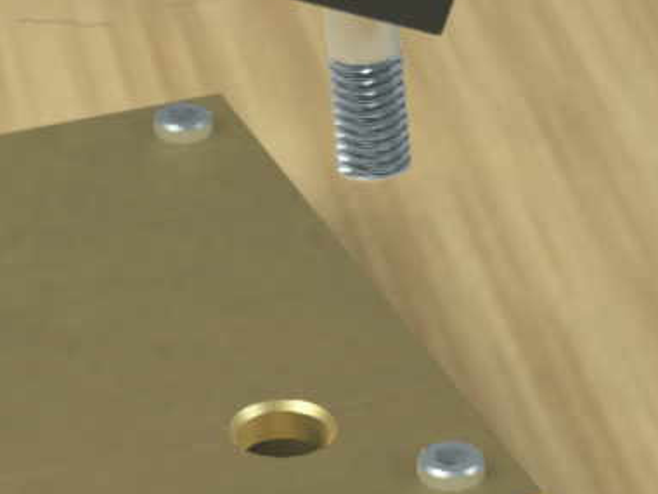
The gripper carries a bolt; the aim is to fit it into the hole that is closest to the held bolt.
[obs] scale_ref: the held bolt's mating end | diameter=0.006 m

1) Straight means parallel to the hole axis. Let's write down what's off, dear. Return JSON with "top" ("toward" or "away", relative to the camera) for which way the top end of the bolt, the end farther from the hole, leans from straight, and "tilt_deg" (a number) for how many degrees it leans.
{"top": "away", "tilt_deg": 5.5}

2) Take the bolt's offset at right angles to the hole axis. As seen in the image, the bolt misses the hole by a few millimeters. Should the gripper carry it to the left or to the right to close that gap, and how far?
To the left, 7.5 mm

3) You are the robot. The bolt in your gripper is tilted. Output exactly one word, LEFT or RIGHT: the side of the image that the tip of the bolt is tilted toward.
RIGHT

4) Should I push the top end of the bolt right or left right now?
Right

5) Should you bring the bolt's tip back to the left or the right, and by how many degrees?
The left, 4.2°

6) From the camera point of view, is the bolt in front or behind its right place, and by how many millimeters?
Behind, 8.5 mm

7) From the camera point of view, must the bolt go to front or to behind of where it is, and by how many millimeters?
To front, 8.5 mm

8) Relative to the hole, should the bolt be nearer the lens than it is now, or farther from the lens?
Nearer
